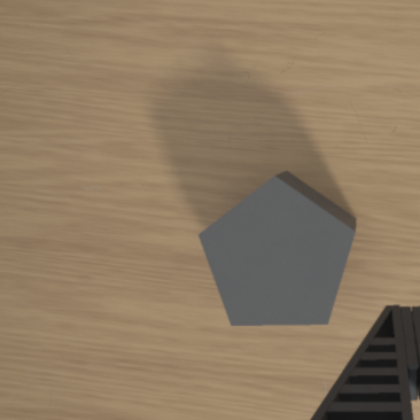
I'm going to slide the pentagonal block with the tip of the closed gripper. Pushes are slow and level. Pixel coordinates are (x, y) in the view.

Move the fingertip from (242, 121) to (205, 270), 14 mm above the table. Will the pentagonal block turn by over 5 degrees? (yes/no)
yes
